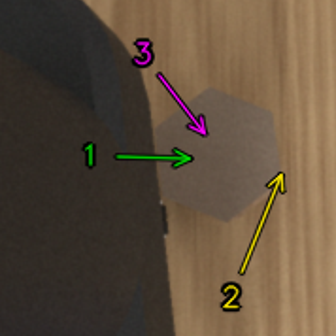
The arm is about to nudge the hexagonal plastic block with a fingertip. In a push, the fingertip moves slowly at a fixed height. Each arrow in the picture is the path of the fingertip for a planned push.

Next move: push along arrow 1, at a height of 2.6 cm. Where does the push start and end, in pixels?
From (116, 156) to (189, 158)

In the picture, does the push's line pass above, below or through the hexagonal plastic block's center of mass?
Through it

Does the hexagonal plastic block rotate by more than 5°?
No
